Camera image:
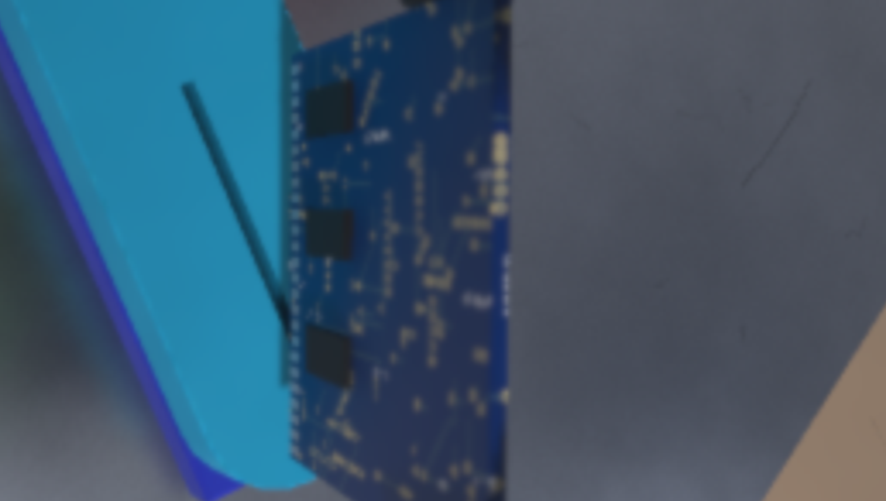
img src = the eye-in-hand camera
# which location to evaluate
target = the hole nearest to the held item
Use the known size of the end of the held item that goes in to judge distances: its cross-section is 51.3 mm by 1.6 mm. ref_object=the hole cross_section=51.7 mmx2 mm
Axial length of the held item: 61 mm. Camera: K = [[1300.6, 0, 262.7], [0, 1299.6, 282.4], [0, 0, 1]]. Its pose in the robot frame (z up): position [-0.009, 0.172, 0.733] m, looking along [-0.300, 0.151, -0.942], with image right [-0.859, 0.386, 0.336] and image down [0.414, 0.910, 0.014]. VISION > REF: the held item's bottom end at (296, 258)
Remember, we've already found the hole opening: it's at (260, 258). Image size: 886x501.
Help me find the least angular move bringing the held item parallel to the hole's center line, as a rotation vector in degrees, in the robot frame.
[1, -6, 0]

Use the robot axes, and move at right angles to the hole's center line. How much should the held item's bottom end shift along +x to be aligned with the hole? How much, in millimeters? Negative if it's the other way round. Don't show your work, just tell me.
0

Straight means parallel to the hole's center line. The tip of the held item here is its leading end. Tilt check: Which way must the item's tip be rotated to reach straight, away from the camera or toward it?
The tip must be rotated 5° toward the camera.

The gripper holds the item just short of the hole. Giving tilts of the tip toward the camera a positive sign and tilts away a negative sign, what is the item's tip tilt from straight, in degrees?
-5°

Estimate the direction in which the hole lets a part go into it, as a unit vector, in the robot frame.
[0.00, 0.00, -1.00]

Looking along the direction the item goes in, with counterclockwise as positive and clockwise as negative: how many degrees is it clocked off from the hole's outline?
-23°

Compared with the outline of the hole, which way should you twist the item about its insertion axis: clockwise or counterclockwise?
Twist it counterclockwise.
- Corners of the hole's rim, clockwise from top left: (181, 87), (193, 82), (337, 421), (325, 427)
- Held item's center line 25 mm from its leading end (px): (359, 268)
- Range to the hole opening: 17.9 cm
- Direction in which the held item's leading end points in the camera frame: [-0.25, -0.06, 0.97]
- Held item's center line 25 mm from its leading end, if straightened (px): (378, 257)
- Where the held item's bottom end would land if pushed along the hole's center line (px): (260, 258)
